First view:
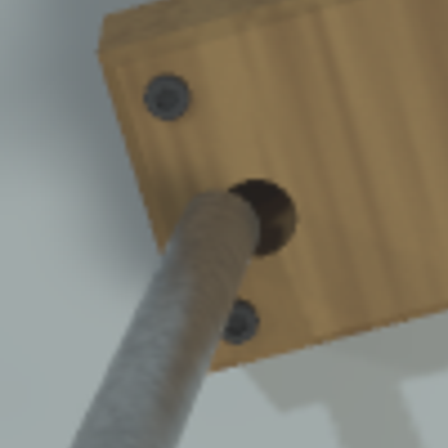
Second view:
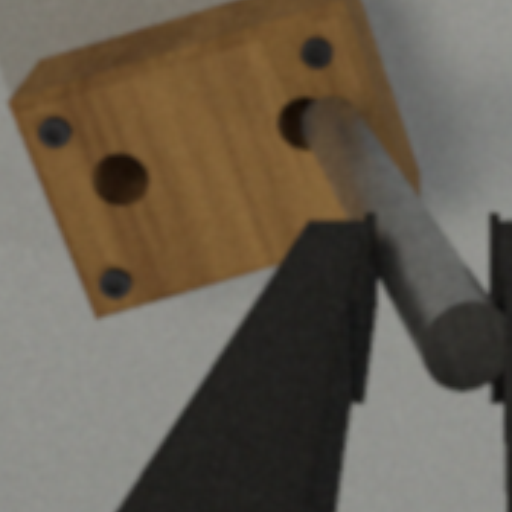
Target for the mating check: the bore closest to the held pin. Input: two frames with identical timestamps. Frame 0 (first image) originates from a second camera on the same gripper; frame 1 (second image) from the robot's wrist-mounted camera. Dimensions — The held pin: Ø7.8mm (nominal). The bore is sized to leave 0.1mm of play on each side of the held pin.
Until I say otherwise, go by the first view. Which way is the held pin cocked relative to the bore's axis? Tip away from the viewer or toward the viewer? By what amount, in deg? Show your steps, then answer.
Tip at [220, 226]
30 mm back along its center line: [148, 392]
If it were straight, that would be at [227, 348]
The difference has a component of 42.6 px away from the viewer
At about 11.34 px/mm, that's 42.6 / 11.34 = 3.8 mm
Its rear end leans asin(3.8 / 30) = 7° that way, so its tip points toward the viewer
Final answer: Toward, 7°

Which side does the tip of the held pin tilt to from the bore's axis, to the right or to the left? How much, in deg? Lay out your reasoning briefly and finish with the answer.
Tip at [220, 226]
30 mm back along its center line: [148, 392]
If it were straight, that would be at [227, 348]
The difference has a component of 83.1 px to the left
At about 12.14 px/mm, that's 83.1 / 12.14 = 6.8 mm
Its rear end leans asin(6.8 / 30) = 13° that way, so its tip points to the right
Final answer: Right, 13°
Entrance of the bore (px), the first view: [256, 218]
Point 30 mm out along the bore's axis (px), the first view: [269, 338]
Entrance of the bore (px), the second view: [306, 123]
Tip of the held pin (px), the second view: [330, 123]
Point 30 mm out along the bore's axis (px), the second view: [285, 226]
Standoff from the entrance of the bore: 1.2 mm
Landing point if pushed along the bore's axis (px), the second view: [331, 120]
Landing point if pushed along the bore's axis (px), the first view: [220, 222]

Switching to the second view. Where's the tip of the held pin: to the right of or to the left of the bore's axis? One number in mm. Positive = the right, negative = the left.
3.3
